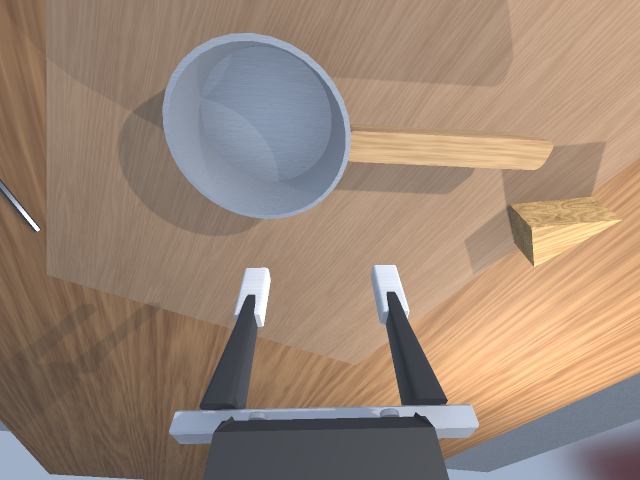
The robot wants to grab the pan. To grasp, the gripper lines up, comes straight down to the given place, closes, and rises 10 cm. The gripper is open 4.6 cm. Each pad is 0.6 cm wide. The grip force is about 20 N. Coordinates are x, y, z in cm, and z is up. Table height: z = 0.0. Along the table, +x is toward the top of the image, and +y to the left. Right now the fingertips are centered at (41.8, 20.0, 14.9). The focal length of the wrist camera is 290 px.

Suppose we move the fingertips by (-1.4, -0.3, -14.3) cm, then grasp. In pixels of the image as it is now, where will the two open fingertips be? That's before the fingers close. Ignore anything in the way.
(294, 163) and (348, 162)

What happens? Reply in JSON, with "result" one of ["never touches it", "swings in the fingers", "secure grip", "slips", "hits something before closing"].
{"result": "swings in the fingers"}

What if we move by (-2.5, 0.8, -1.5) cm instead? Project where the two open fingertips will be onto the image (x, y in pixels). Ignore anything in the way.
(264, 285) and (348, 283)

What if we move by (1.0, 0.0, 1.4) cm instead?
(262, 283) and (379, 280)

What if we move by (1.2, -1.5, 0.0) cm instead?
(301, 255) and (408, 252)

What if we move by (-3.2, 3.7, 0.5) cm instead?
(203, 325) and (294, 323)

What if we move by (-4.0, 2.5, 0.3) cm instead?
(229, 330) and (316, 328)

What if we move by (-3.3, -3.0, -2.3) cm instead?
(331, 284) and (409, 282)

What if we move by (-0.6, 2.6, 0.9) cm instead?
(209, 299) and (313, 296)

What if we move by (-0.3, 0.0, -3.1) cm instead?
(277, 236) and (362, 234)
